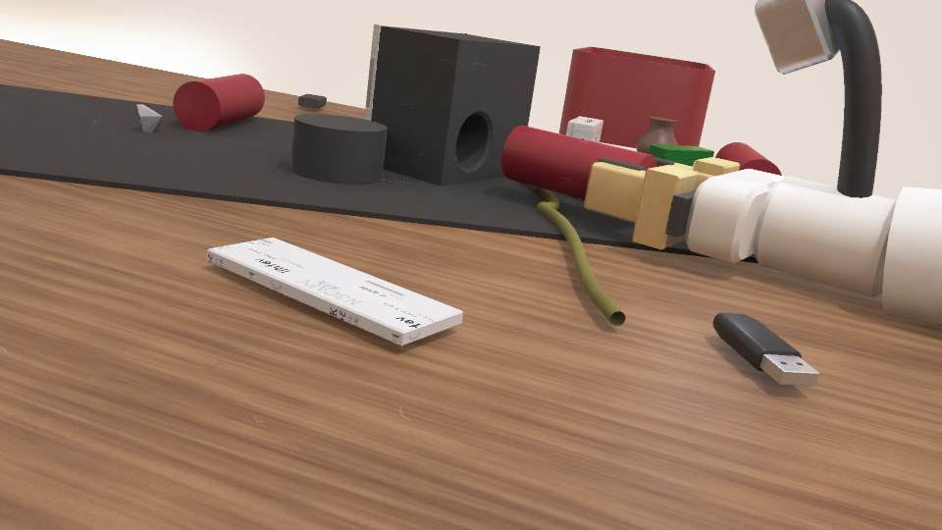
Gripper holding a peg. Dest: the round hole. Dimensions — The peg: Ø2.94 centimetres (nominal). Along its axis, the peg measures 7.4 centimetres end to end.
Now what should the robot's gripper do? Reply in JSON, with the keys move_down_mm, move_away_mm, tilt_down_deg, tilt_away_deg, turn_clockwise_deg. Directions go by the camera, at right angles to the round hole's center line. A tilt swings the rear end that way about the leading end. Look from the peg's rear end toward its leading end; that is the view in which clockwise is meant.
{"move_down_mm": 0.0, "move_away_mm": 0.0, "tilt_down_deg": 0, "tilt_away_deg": 0, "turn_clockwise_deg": 0}
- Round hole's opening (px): (474, 142)
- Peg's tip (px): (517, 152)
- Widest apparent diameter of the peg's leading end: 55 px
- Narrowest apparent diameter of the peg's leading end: 28 px
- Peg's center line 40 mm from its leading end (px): (582, 169)
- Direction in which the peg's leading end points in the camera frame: [-0.80, -0.28, 0.52]
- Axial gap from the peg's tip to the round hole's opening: 0.0280 m
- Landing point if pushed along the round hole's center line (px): (474, 142)
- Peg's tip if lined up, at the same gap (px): (517, 152)
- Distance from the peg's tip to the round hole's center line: 0.0000 m
